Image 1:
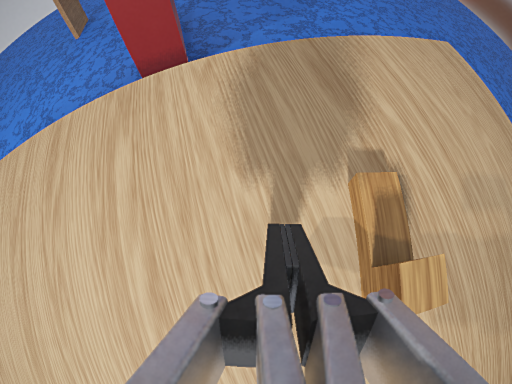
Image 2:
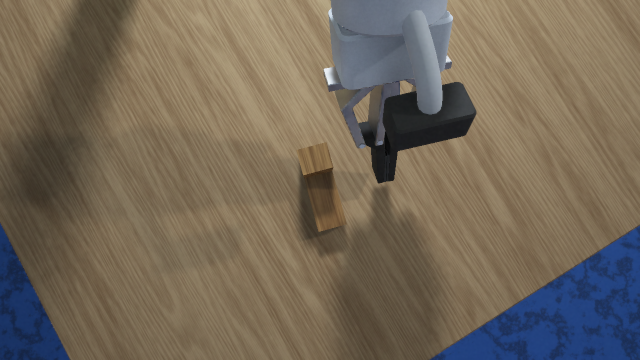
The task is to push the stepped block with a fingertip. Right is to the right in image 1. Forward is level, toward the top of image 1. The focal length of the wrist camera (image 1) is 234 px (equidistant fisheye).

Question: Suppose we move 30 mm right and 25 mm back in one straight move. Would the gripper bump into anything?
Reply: No.
